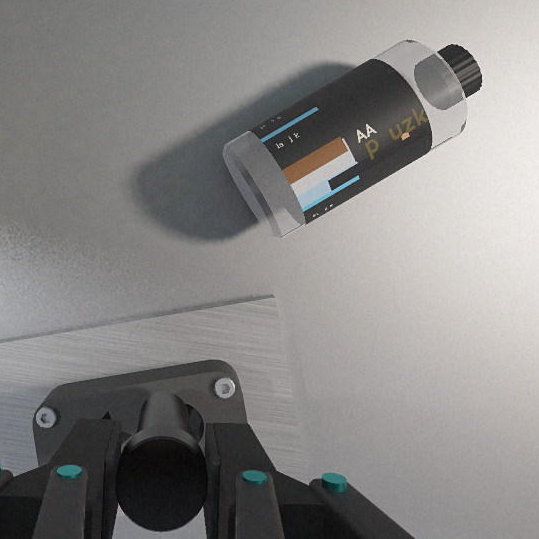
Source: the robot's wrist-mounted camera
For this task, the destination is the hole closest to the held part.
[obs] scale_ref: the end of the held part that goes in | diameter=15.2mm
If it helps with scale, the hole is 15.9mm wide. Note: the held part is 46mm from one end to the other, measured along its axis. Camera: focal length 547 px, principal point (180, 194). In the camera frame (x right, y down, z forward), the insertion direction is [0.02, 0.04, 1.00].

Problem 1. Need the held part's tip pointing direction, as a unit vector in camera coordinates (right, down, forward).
[-0.02, 0.06, 1.00]
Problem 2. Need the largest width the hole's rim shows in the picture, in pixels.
49 px
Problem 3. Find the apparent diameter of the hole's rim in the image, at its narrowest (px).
48 px
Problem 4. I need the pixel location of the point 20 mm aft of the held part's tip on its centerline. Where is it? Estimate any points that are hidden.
(163, 440)
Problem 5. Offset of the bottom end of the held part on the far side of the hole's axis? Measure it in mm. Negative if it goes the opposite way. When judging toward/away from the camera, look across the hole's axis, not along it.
-6.3
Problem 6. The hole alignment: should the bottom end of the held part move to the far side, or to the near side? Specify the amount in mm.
far side, 6.3 mm
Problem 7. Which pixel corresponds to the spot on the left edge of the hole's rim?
(155, 424)
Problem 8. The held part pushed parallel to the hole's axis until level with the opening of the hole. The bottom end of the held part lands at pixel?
(165, 406)
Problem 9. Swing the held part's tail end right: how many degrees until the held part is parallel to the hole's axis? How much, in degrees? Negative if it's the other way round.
-2
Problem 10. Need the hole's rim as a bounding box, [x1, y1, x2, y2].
[155, 402, 204, 451]
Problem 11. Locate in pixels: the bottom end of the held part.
(164, 415)
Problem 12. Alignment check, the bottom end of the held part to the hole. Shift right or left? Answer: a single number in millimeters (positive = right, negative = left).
+5.4
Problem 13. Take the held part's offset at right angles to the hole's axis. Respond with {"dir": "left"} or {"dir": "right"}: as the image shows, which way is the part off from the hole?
{"dir": "left"}
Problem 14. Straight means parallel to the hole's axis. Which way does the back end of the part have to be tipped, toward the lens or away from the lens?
Away from the lens
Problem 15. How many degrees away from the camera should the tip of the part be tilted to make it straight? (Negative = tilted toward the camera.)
-2°
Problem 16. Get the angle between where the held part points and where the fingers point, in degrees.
0°
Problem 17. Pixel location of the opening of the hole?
(179, 427)
